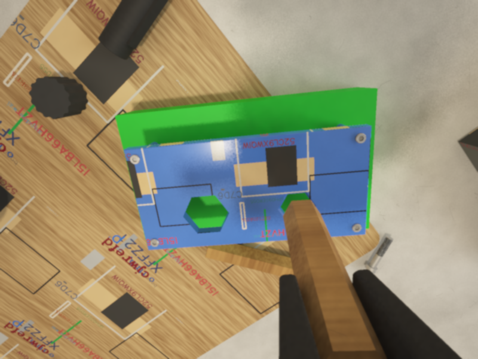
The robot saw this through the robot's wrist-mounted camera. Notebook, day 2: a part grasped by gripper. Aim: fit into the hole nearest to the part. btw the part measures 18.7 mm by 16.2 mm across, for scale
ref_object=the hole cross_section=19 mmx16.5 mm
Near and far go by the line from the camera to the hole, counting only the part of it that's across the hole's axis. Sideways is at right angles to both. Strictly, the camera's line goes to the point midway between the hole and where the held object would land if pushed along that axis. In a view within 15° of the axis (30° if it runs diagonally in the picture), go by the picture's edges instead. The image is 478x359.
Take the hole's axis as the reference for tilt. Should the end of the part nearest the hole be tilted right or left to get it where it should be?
left

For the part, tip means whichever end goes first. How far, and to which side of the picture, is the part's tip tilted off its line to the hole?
2.0° to the right

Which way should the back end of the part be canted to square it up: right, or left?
It should be canted right.

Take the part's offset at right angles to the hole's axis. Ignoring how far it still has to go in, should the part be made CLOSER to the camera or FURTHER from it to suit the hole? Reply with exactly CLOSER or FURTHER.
FURTHER

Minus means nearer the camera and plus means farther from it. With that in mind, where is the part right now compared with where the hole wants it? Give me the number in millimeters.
-2.5 mm

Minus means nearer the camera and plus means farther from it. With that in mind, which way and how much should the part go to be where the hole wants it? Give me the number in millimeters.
+2.5 mm
